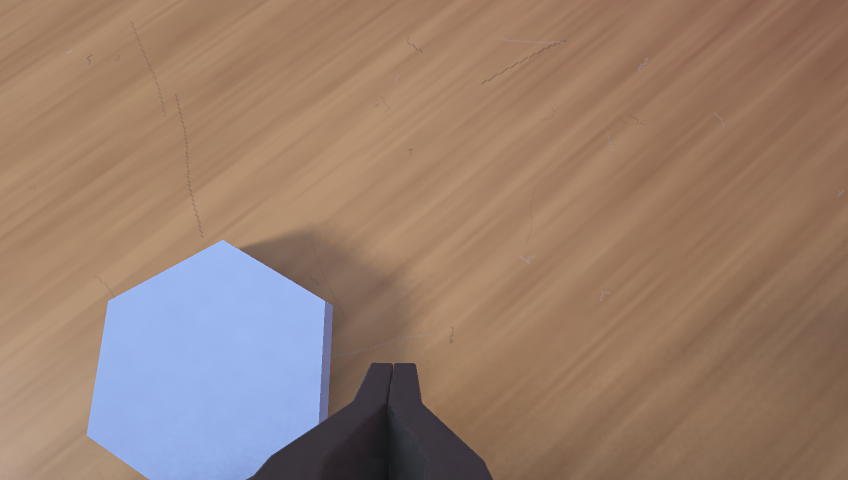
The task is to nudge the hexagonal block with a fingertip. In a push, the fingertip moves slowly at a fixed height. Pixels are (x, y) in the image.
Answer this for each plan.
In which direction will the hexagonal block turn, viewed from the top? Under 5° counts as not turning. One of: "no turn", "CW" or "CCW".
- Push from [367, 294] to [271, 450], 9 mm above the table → CW
